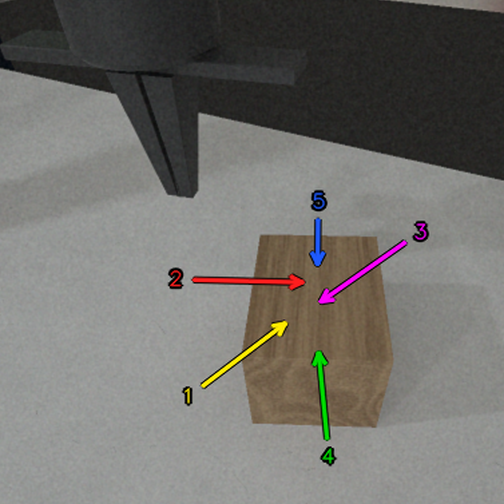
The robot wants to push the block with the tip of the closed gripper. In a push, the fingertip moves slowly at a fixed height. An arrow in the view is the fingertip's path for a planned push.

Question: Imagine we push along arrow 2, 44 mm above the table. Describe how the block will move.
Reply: It slides, and turns clockwise by about 25° (seen from above).
